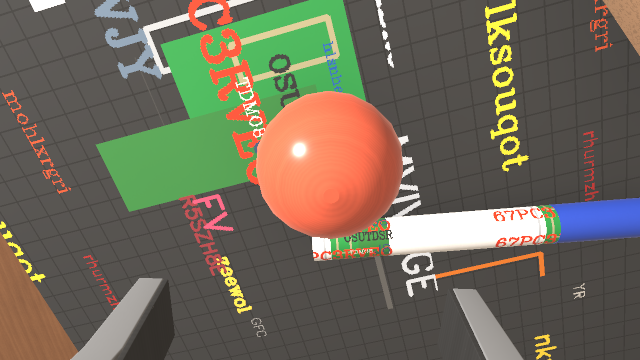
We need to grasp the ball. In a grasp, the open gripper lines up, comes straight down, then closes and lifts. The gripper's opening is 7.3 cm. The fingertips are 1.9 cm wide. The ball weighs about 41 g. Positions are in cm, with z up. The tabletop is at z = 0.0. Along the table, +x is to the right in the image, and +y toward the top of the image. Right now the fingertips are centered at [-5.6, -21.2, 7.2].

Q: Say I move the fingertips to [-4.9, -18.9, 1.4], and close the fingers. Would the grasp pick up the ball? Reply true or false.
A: true

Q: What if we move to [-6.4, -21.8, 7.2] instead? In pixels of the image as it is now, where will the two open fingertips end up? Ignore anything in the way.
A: [145, 325] and [410, 334]

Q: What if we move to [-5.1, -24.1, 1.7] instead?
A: [236, 274] and [410, 280]

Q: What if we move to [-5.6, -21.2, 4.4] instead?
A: [199, 251] and [419, 259]
